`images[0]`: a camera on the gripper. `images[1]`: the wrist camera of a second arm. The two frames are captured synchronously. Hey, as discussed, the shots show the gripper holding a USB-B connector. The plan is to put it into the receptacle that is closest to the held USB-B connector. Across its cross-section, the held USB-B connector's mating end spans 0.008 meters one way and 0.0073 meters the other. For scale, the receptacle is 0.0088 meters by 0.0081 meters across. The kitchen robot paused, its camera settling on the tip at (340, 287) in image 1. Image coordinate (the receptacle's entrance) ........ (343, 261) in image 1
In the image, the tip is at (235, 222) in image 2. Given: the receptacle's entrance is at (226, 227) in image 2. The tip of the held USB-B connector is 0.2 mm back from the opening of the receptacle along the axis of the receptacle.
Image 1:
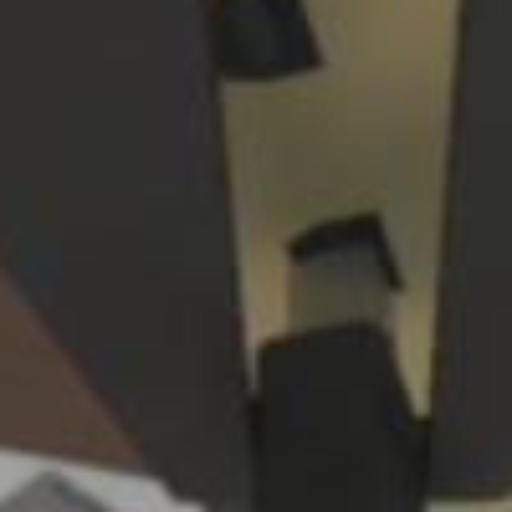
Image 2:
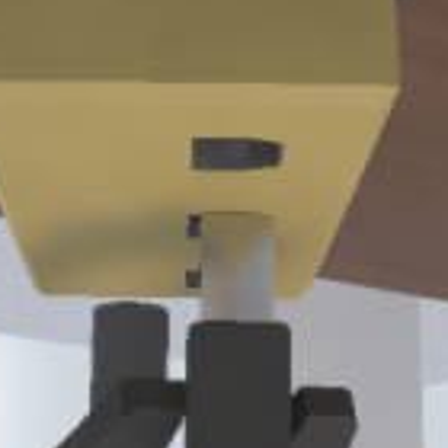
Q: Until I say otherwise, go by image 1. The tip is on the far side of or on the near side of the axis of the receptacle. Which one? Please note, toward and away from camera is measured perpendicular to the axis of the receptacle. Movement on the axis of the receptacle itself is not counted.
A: far side

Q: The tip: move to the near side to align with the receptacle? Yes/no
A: yes
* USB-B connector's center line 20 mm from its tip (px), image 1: (342, 469)
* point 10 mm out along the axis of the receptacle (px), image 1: (344, 347)
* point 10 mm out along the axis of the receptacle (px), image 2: (226, 319)
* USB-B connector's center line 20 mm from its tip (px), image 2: (235, 413)
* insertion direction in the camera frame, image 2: [0.01, -0.93, 0.36]
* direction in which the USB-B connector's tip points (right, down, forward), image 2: [0.01, -0.93, 0.36]
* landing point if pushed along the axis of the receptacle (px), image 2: (235, 220)
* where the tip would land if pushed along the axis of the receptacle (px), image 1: (340, 285)

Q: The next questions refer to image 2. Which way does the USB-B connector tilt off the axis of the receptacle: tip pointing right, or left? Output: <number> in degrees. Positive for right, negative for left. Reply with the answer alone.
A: 0
